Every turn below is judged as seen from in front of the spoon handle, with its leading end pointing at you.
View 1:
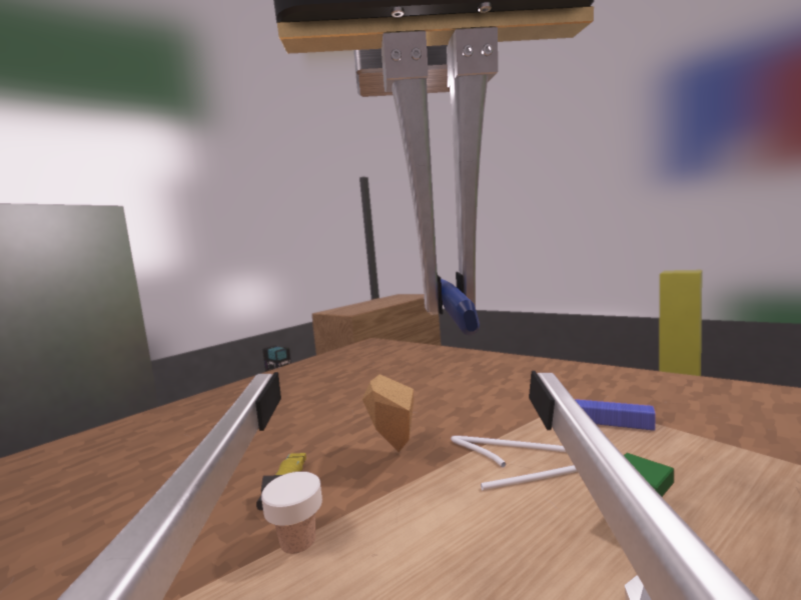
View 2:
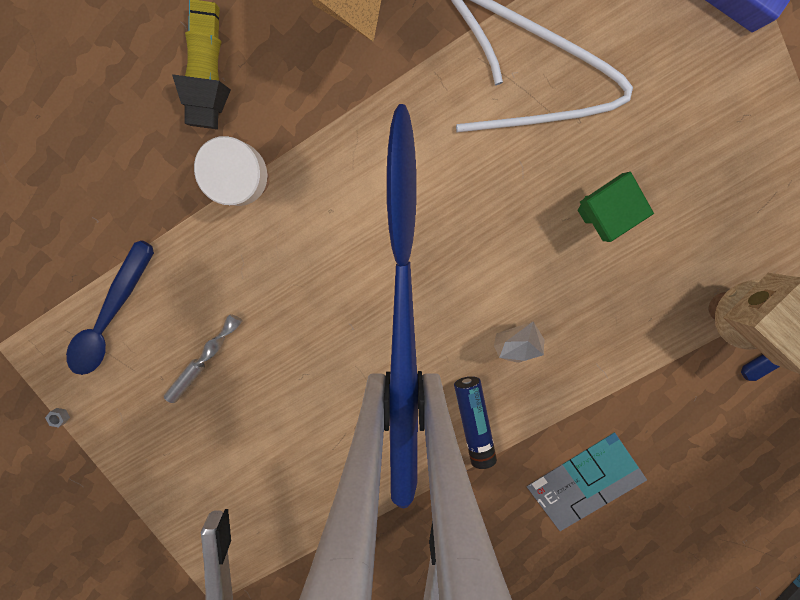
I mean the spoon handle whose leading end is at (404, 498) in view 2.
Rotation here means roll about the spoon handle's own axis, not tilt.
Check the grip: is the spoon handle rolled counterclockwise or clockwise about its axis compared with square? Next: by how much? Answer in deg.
12° counterclockwise
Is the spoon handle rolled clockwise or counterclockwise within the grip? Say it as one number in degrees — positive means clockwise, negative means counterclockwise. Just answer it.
-12
